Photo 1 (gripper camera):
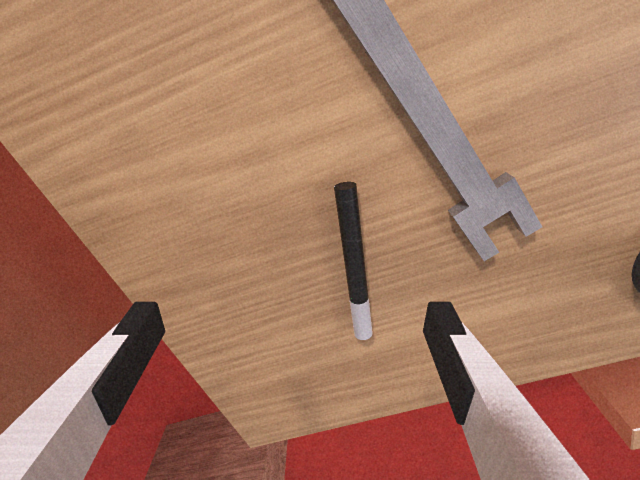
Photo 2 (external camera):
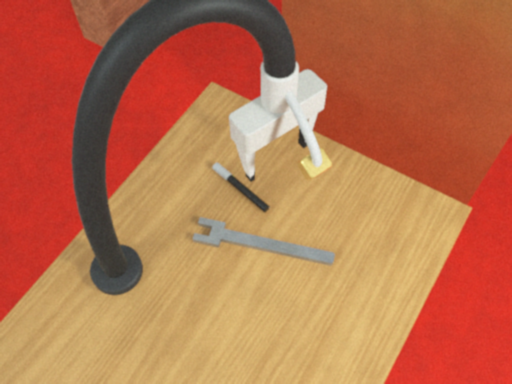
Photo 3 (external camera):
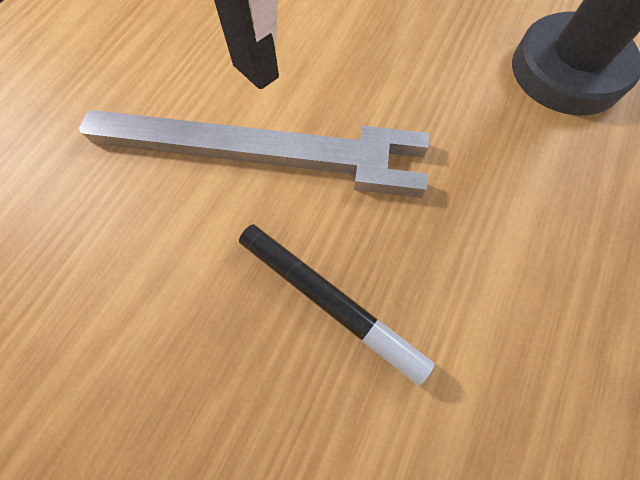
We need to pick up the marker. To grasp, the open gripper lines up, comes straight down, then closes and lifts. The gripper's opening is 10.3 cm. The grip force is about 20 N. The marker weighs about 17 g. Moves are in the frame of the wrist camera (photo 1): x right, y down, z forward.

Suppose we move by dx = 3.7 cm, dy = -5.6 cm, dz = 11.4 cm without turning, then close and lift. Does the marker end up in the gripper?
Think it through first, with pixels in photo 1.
Open fingertips: (286, 204) and (428, 205)
Their height above the table: 0.7 cm
Way in: clear.
The fingers overlap it by 0.9 cm from their tips.
Width at the pads: 1.6 cm
Once gripped, the pads press on it head-on.
Weight: about 17 g
Center of mass: (355, 268), 5.5 cm horizontally from the middle of where it's gripped
The pads can hold that.
Answer: Yes.
